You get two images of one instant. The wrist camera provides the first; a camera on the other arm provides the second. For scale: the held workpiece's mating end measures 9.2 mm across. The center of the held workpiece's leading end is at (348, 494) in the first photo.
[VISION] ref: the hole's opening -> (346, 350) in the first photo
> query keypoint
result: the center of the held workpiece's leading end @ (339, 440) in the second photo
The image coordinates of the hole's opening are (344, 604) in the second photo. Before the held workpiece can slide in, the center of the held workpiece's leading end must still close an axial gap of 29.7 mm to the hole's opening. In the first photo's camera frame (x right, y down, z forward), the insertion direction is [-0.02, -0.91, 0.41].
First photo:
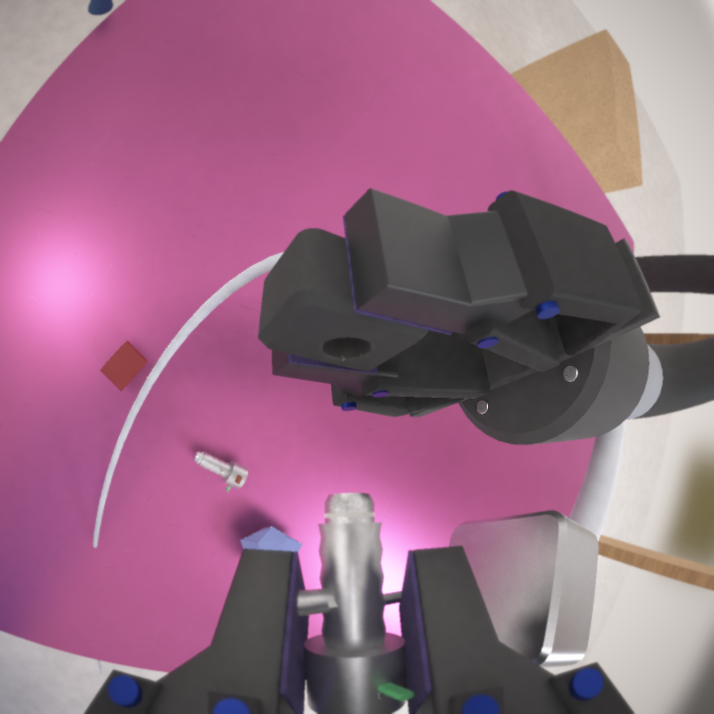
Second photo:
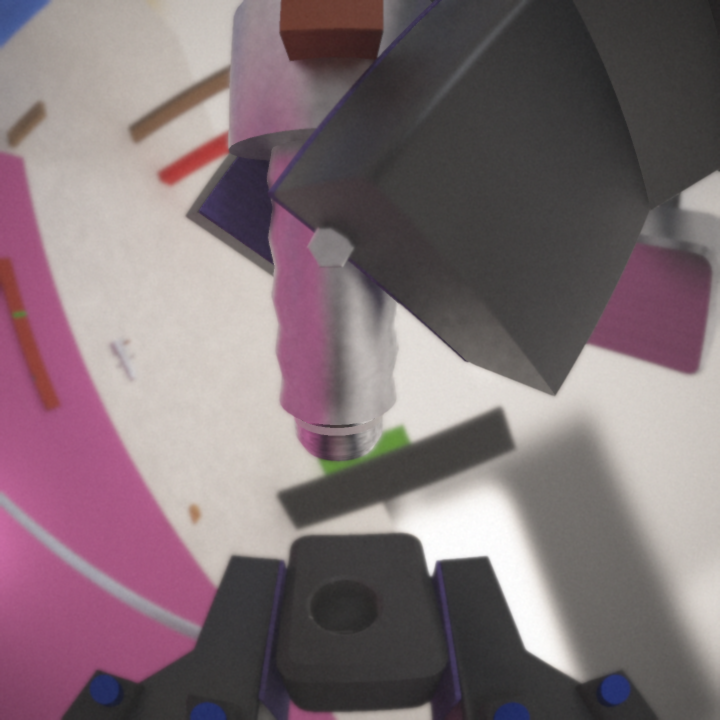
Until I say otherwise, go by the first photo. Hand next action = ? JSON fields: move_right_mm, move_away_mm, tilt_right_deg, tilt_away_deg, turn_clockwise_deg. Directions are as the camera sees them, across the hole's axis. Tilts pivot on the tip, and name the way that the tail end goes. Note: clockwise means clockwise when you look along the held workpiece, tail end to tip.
{"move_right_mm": 0.0, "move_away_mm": 0.2, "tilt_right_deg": -1, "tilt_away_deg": 0, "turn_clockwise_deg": 0}
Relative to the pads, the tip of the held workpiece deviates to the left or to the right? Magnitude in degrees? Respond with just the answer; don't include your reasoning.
left, 1 degree
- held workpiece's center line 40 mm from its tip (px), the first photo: (356, 695)
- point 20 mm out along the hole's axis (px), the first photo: (348, 444)
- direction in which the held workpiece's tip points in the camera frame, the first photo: [-0.04, -0.91, 0.41]
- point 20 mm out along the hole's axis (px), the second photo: (340, 509)
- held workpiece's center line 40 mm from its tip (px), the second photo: (336, 32)
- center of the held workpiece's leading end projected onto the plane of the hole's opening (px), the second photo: (346, 603)
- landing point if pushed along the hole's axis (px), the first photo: (346, 349)
